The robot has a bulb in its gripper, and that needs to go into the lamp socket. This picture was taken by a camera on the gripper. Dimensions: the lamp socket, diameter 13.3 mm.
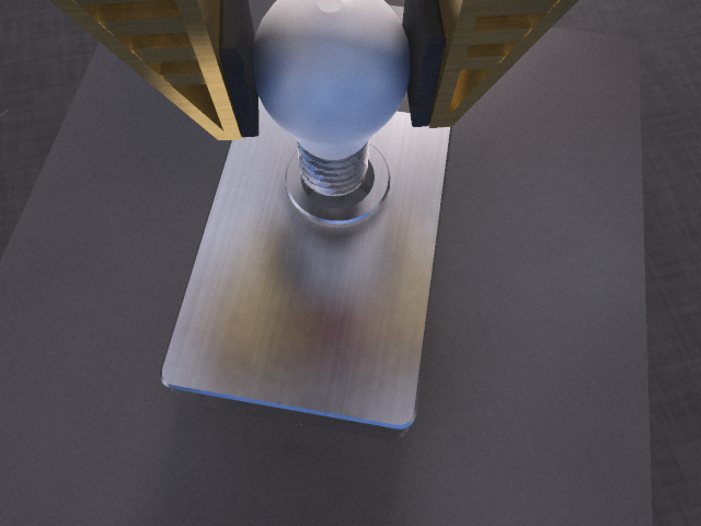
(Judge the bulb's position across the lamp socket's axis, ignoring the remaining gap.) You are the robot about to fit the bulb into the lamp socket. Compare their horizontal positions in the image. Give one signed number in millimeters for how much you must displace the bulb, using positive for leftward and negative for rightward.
-0.6 mm
